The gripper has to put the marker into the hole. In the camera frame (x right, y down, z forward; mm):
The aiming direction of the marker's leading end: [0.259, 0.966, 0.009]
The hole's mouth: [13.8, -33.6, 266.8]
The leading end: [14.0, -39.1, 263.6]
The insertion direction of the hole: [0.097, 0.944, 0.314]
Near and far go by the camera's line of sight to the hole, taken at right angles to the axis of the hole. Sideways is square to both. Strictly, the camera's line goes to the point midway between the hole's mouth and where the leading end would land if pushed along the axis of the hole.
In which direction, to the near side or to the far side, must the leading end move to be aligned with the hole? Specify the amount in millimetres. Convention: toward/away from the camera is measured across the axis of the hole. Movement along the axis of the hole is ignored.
1 mm to the far side

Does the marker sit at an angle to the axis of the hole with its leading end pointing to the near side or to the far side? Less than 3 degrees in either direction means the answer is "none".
Near side

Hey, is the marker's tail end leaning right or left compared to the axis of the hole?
Left

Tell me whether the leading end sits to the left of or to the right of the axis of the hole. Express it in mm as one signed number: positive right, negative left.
1
